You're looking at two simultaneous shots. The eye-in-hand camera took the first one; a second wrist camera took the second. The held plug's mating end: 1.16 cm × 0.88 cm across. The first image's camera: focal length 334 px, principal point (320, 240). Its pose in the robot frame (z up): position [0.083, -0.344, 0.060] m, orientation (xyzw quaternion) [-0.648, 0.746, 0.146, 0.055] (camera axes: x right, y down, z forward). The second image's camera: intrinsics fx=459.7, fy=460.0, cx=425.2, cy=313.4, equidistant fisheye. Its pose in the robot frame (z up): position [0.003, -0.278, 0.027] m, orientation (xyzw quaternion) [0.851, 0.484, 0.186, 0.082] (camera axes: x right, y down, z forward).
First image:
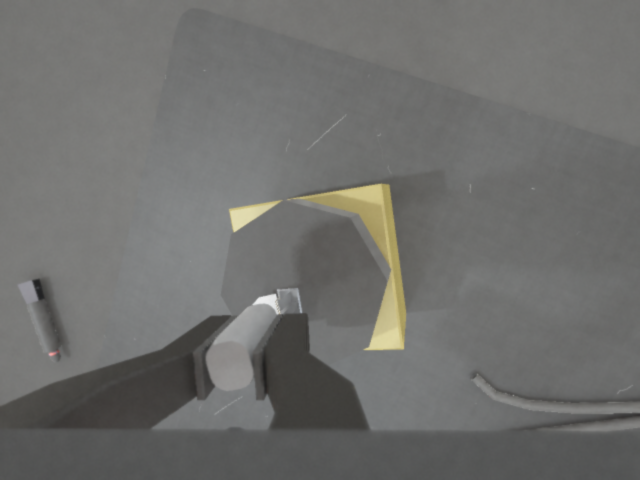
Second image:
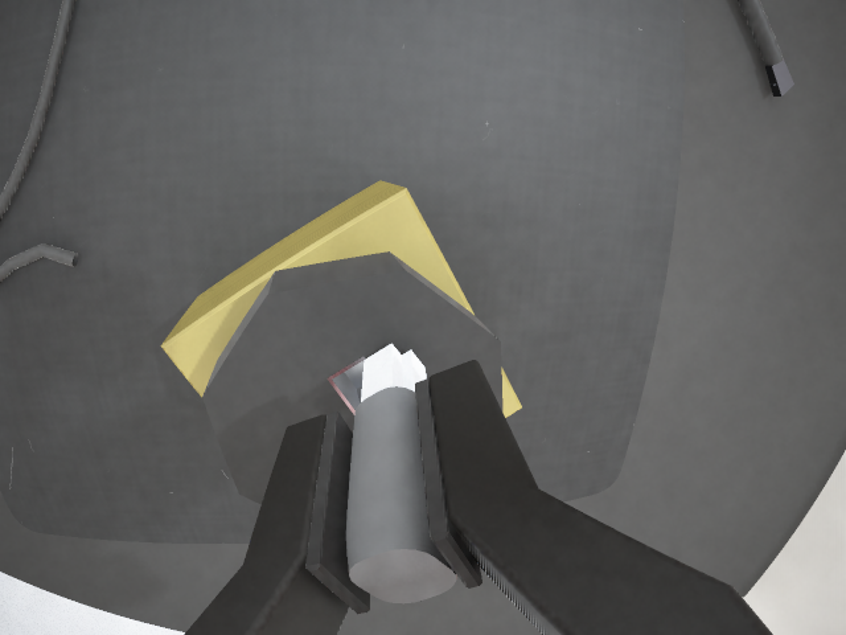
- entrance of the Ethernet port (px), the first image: (290, 305)
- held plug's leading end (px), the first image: (271, 309)
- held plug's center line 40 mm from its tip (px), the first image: (237, 354)
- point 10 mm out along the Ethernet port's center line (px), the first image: (280, 315)
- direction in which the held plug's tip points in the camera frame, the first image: [0.08, -0.09, 0.99]
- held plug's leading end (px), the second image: (394, 371)
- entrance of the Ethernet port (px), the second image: (363, 392)
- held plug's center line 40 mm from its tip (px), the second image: (401, 537)
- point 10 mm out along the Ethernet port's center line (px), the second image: (369, 418)
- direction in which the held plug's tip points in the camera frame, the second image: [-0.07, -0.44, 0.90]
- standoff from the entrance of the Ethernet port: 0.8 mm
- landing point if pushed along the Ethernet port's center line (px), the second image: (394, 369)
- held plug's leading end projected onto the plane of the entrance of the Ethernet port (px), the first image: (272, 309)
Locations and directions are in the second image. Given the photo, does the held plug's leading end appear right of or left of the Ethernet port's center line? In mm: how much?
right, 7.3 mm
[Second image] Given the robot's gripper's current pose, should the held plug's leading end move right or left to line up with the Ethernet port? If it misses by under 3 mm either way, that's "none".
left
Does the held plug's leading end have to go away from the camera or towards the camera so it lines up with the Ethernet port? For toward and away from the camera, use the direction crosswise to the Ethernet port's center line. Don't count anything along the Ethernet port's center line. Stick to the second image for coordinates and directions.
away
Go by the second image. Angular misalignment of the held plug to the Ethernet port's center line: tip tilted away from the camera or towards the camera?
towards
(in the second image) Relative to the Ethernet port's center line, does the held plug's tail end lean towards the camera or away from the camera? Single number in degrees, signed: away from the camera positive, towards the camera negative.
4
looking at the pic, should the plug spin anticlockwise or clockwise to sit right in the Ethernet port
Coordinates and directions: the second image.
clockwise
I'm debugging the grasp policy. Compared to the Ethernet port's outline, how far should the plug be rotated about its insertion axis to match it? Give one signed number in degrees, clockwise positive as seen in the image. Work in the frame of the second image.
6°
